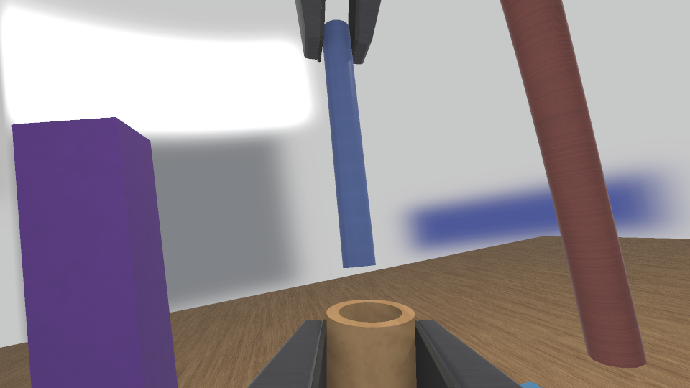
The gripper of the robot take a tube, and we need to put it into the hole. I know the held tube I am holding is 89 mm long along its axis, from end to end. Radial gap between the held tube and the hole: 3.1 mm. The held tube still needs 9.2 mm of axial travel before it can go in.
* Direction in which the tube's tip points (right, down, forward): [0.09, 0.97, -0.21]
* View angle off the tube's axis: 88.5°
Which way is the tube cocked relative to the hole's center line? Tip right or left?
Right
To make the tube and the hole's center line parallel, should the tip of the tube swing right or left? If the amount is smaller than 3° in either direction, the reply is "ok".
Left
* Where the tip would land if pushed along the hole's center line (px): (359, 295)
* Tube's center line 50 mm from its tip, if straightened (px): (357, 115)
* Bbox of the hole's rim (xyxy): [338, 302, 402, 322]
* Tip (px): (359, 266)
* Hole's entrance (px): (370, 311)
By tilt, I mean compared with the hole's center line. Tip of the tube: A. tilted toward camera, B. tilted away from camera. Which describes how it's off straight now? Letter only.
A
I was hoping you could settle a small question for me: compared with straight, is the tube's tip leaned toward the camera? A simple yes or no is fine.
Yes
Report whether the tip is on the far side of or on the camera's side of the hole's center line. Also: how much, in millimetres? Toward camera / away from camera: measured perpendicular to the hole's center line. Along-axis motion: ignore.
Far side, 16 mm
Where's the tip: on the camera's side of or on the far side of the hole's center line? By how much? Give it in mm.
Far side, 16 mm
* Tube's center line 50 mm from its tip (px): (345, 123)
